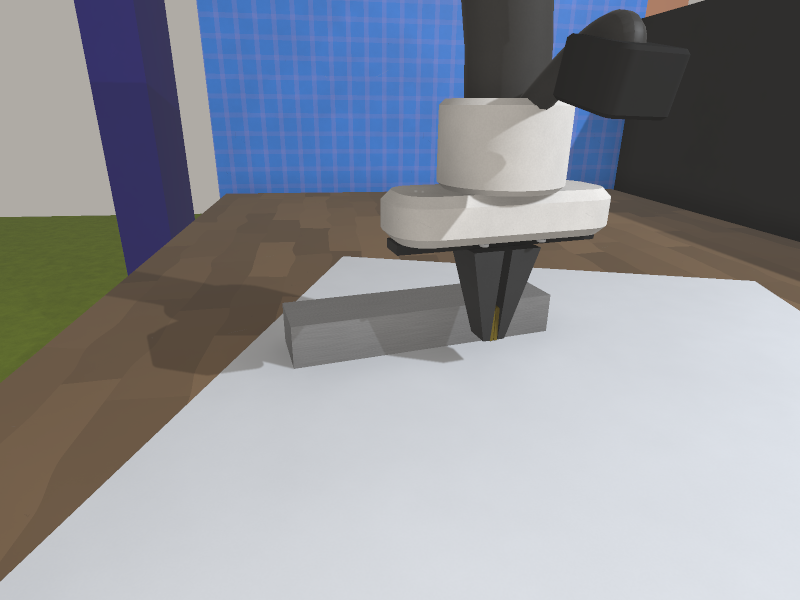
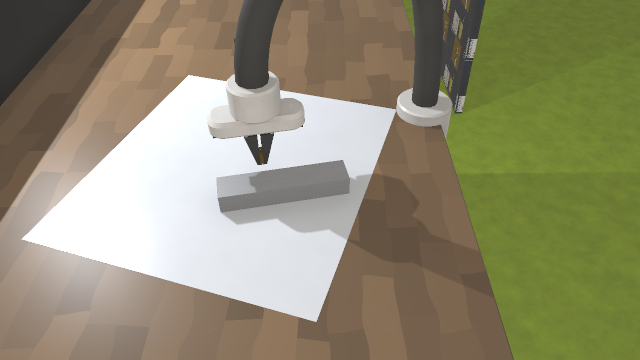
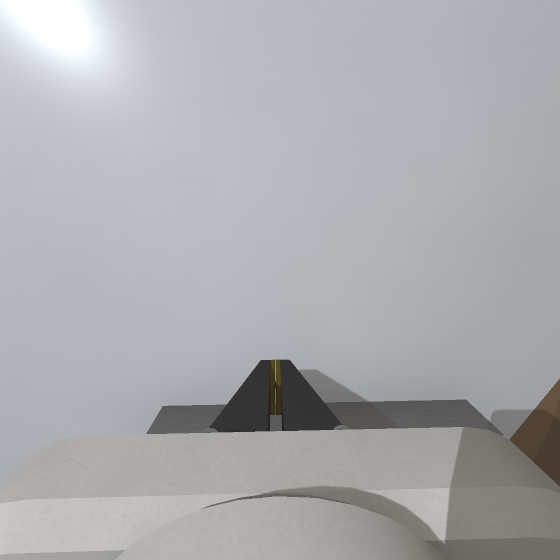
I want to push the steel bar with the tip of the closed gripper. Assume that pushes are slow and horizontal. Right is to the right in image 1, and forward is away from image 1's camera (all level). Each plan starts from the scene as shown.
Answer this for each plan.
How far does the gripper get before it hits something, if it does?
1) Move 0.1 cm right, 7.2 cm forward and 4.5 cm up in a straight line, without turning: All the way
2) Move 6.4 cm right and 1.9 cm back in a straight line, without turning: All the way
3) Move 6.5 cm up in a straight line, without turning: All the way
